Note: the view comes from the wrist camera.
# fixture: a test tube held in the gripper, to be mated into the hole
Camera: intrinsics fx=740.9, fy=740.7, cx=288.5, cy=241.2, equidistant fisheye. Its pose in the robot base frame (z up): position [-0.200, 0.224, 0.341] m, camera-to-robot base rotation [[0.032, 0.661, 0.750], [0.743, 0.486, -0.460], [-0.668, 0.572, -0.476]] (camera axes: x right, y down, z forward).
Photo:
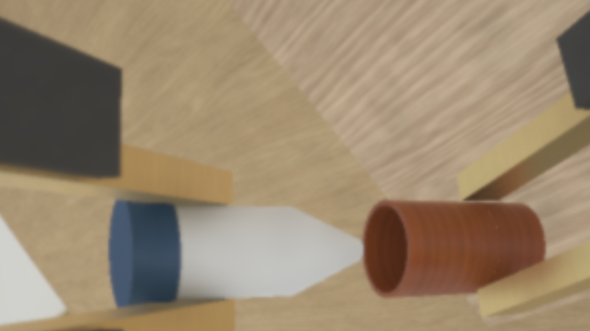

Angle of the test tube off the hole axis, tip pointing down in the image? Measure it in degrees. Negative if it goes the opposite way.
0
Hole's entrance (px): [384, 249]
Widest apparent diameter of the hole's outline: 88 px
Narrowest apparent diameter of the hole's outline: 43 px
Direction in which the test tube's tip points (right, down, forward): [0.91, -0.01, 0.42]
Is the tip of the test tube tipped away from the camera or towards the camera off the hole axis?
Away
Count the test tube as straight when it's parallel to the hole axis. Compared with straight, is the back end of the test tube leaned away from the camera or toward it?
Toward the camera
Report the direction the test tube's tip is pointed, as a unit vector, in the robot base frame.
[0.34, 0.47, -0.81]
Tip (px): [358, 249]
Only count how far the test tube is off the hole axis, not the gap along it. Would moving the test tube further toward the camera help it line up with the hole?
No
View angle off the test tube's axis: 60 degrees
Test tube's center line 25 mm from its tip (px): [270, 251]
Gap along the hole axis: 9.6 mm
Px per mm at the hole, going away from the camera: 1.8
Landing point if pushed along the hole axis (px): [390, 249]
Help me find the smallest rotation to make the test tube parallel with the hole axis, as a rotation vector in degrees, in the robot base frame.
[2, 2, 2]
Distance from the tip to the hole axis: 3.0 mm
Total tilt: 3 degrees
